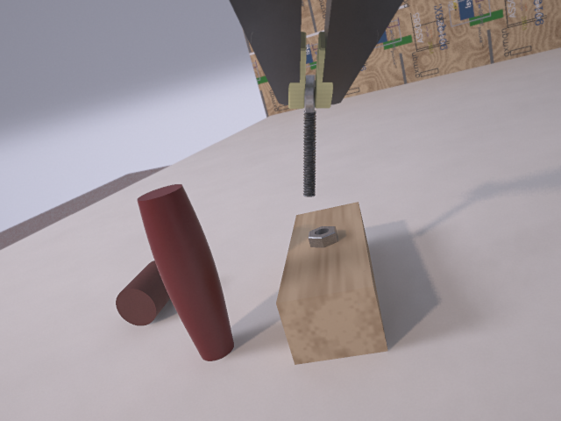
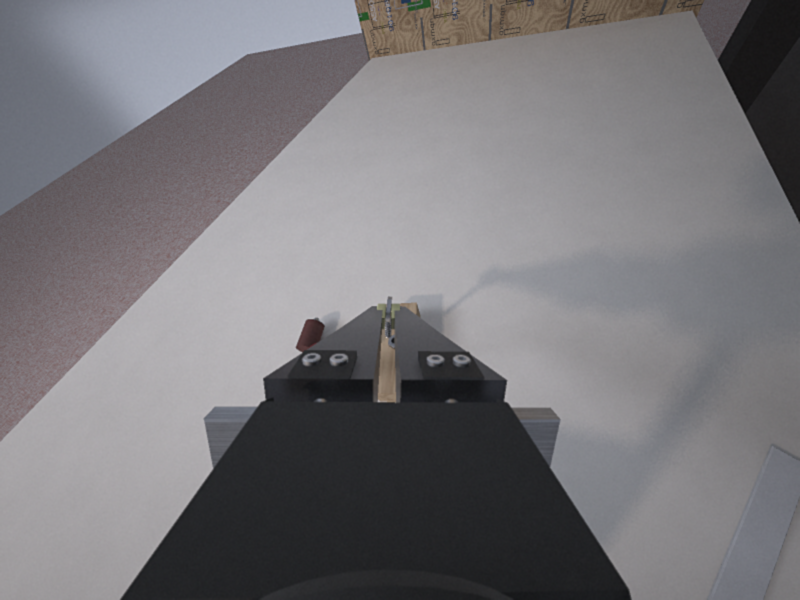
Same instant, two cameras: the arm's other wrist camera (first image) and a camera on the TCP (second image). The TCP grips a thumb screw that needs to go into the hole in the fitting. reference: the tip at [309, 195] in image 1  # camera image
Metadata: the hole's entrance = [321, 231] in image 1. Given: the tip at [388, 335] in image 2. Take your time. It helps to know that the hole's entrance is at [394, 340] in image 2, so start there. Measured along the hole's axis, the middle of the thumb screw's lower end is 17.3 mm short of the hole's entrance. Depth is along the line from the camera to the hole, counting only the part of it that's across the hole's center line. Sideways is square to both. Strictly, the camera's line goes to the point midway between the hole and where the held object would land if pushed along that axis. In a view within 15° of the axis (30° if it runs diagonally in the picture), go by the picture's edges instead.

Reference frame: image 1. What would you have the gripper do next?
Tilt the thumb screw's top 14 degrees left, pivoting on its tip. Move the thumb screw 1.3 mm right and 3.9 mm to the far side. Then push it straight in.
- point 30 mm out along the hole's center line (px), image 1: [304, 161]
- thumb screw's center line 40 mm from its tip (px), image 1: [310, 89]
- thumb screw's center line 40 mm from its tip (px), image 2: [388, 307]
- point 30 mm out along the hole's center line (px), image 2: [385, 322]
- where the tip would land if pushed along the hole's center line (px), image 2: [393, 344]
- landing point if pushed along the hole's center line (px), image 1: [319, 235]
